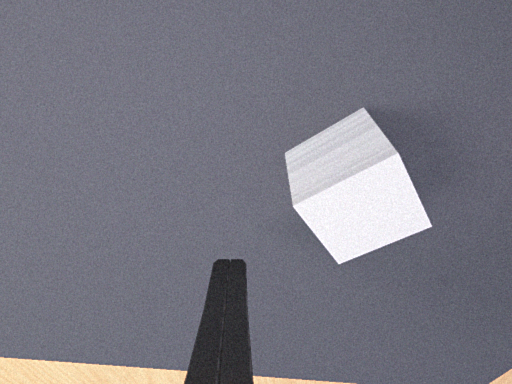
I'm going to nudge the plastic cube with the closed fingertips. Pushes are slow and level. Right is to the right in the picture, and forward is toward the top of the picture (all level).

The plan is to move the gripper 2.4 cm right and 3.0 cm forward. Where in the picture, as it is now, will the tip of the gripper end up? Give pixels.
[310, 194]

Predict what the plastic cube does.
It slides, and turns clockwise by about 20° (seen from above).
